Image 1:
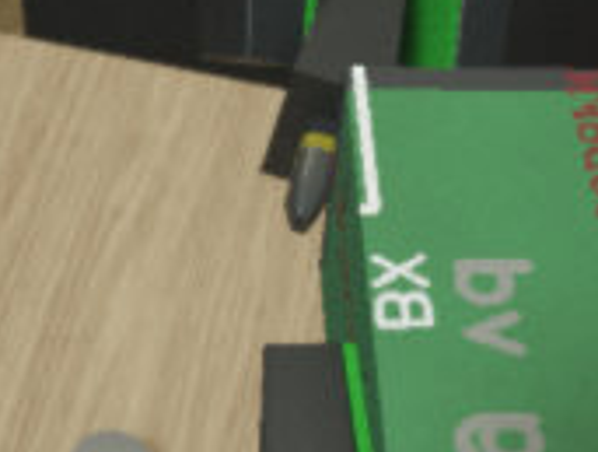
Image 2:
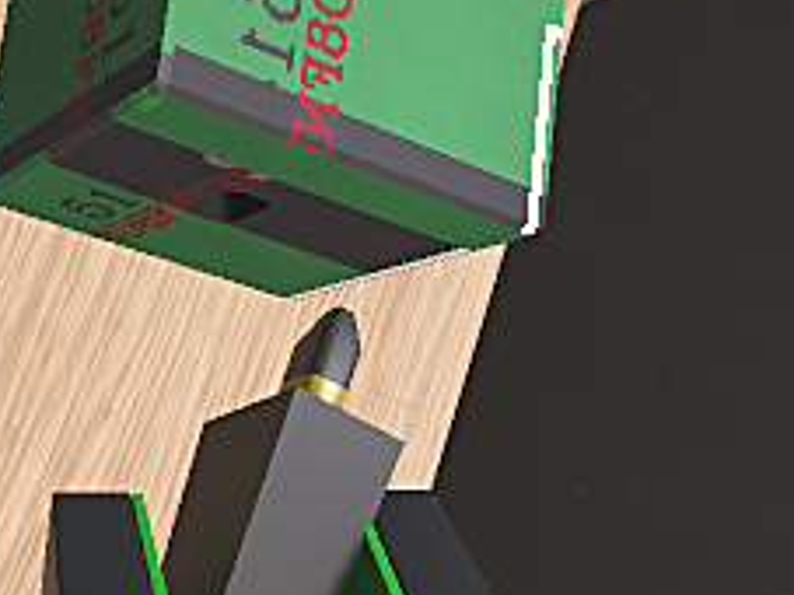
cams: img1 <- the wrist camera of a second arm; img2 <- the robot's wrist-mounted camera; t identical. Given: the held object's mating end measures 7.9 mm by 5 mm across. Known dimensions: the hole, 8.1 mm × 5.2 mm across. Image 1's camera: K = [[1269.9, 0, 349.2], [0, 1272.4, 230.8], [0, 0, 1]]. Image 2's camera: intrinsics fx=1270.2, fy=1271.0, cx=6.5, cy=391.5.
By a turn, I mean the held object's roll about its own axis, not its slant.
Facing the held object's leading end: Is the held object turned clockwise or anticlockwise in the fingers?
Anticlockwise

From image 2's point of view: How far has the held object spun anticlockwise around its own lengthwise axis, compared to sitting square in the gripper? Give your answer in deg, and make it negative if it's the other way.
-11.5

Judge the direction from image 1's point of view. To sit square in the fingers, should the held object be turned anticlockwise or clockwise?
Clockwise
